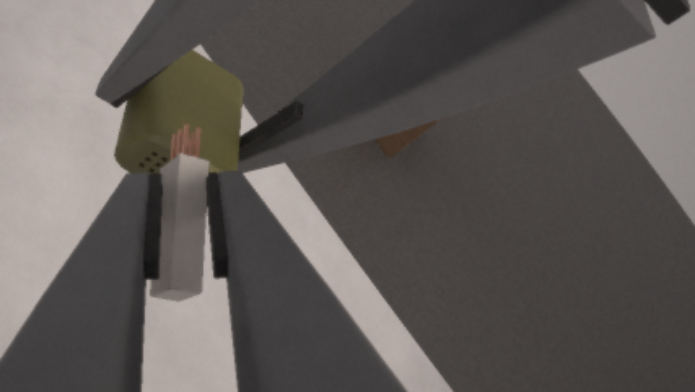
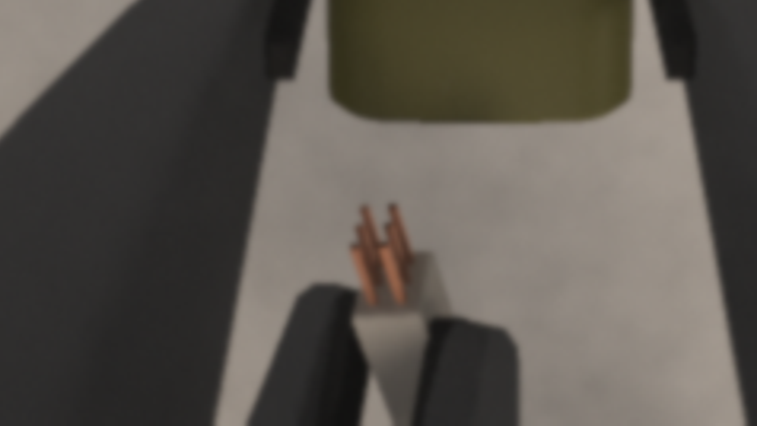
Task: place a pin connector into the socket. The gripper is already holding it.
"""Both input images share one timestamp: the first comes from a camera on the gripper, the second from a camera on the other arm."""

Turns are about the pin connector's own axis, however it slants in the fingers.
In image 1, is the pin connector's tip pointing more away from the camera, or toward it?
Away

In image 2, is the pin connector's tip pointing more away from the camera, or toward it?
Toward

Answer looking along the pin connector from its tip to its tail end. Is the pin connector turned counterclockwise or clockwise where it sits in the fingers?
Counterclockwise

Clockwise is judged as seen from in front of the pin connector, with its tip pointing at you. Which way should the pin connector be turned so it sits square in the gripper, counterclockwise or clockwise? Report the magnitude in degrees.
28° clockwise
